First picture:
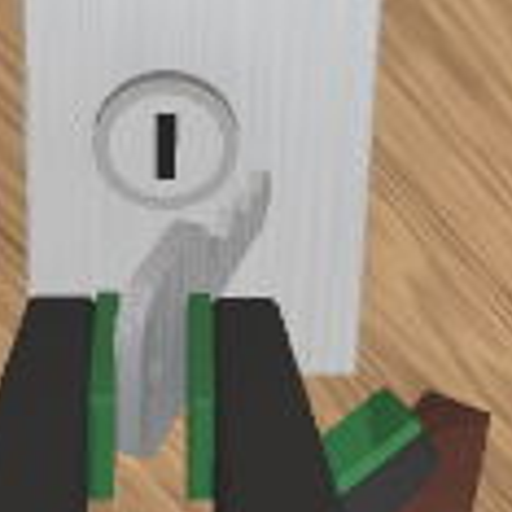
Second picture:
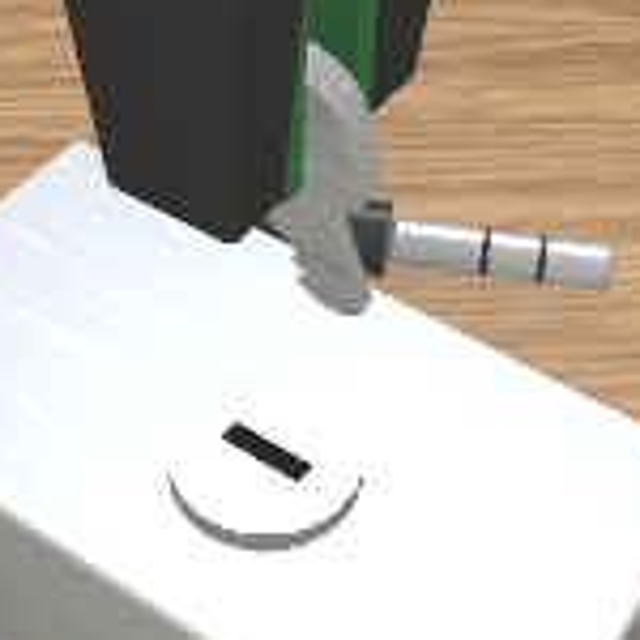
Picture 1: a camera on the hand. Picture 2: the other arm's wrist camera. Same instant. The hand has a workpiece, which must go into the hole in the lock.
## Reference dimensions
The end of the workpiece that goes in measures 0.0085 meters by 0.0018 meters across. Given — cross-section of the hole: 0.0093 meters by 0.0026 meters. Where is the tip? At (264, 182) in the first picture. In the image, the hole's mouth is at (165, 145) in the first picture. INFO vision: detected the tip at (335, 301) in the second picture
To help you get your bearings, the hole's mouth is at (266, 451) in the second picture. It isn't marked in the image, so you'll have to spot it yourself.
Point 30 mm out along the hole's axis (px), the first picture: (165, 278)
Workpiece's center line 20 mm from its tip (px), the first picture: (210, 264)
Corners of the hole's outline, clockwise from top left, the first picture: (155, 112), (176, 113), (175, 178), (154, 178)
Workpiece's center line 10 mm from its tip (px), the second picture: (316, 252)
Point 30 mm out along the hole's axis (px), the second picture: (271, 222)
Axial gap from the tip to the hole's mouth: 9.9 mm
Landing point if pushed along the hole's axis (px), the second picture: (331, 370)
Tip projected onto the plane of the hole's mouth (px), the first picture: (260, 142)
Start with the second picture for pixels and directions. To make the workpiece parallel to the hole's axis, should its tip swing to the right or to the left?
Left
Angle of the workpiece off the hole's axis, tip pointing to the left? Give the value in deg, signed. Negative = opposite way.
-12
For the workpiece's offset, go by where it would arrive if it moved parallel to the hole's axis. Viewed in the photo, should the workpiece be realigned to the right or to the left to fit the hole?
Left
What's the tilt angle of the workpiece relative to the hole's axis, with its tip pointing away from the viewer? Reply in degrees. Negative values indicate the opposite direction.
17
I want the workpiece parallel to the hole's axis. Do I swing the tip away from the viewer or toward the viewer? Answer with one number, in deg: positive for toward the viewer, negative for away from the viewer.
17
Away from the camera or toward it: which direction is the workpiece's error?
Away from the camera.
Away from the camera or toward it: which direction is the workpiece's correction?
Toward the camera.
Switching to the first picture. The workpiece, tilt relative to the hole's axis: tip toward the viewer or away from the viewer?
Away
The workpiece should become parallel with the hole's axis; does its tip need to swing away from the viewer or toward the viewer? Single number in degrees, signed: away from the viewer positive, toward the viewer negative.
-3
